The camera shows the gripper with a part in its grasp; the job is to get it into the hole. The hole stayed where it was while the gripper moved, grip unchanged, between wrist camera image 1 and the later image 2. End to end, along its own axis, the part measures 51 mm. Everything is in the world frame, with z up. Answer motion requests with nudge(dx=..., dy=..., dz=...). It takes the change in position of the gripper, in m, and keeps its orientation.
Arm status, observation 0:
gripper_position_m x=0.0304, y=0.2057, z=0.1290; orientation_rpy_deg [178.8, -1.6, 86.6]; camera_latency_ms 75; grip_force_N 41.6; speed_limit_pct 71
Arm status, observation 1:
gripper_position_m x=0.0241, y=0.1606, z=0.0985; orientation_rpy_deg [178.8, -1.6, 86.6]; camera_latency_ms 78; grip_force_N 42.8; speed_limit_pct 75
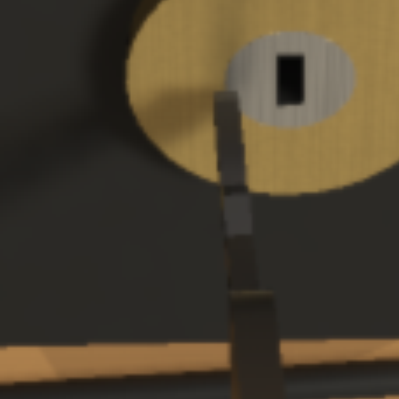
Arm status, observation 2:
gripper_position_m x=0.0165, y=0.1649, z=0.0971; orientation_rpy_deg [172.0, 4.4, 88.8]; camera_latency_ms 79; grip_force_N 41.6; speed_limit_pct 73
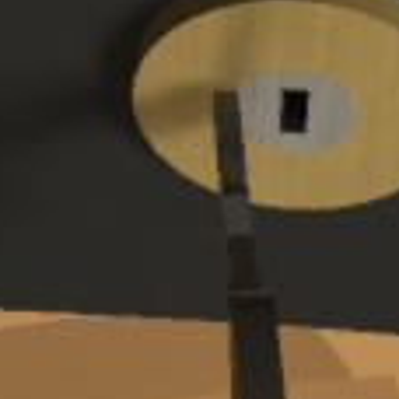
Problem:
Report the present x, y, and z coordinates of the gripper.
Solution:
x=0.0165, y=0.1649, z=0.0971
